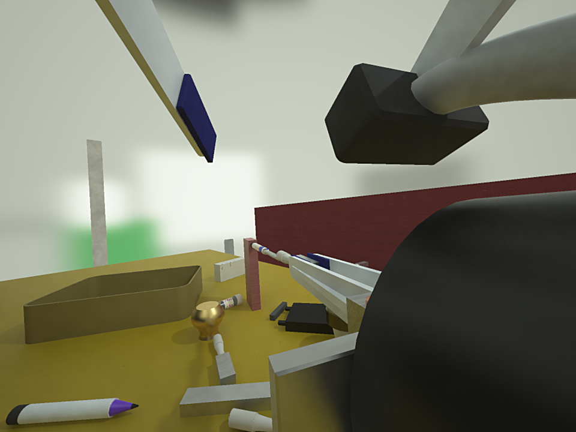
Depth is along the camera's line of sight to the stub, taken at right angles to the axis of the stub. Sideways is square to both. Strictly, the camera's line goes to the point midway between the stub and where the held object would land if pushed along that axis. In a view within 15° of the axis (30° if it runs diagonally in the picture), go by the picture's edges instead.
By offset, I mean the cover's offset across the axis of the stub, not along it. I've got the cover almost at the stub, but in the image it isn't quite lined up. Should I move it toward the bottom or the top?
bottom
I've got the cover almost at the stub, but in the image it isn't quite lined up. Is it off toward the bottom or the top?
top
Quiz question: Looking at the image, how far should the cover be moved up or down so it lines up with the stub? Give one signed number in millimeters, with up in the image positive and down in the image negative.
-3.3 mm
